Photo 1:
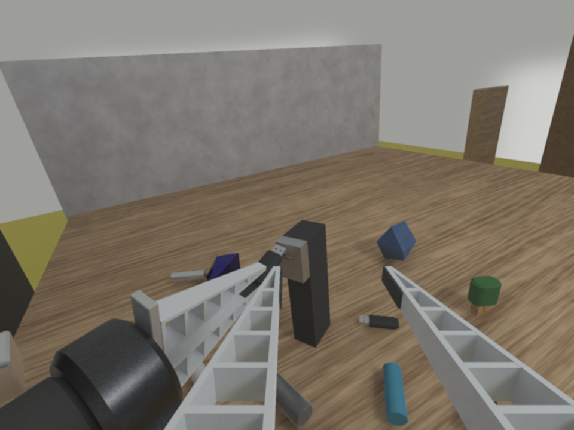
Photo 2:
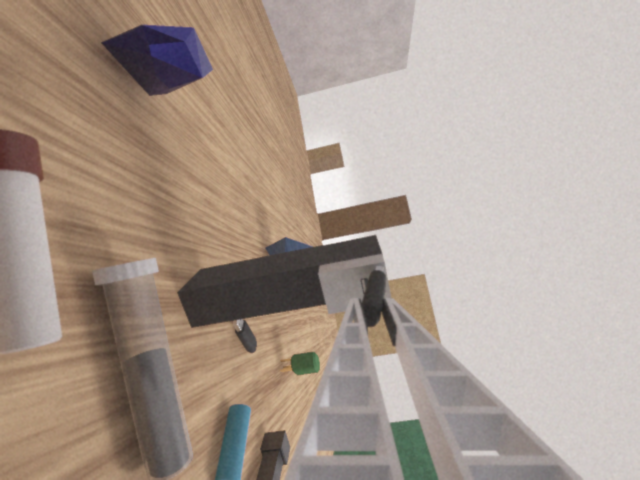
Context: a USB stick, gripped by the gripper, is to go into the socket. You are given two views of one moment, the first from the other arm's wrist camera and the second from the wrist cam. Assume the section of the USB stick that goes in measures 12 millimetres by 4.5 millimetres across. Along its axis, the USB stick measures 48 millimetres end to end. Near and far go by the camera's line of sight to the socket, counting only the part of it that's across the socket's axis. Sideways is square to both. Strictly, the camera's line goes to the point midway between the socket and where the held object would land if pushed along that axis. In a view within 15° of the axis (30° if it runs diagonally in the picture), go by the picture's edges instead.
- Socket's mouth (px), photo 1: x=288, y=257
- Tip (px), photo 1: x=281, y=247
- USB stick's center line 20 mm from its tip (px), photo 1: x=270, y=260
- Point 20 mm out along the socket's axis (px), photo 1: x=277, y=267
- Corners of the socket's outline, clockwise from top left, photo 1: x=283, y=254, x=293, y=256, x=293, y=260, x=283, y=257
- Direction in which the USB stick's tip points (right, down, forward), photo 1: [0.51, -0.57, 0.64]
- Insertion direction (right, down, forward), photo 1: [0.53, -0.39, 0.75]
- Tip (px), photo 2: x=379, y=274
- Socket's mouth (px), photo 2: x=365, y=286
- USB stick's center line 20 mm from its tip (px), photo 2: x=376, y=289
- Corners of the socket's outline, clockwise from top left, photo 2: x=360, y=278, x=367, y=277, x=370, y=294, x=363, y=295
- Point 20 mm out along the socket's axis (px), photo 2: x=367, y=302
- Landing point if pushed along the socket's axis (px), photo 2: x=379, y=274
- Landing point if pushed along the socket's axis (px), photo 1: x=281, y=247

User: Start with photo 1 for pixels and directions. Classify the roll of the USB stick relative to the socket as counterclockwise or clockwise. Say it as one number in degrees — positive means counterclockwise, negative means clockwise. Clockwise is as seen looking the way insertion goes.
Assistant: -13

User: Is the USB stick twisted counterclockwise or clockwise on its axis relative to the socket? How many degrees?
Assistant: 13° clockwise

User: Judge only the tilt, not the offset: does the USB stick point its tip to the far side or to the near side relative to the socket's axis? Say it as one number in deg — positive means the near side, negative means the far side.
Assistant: +9

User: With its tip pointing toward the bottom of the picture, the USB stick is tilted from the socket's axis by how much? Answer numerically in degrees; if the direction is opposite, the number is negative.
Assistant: -8
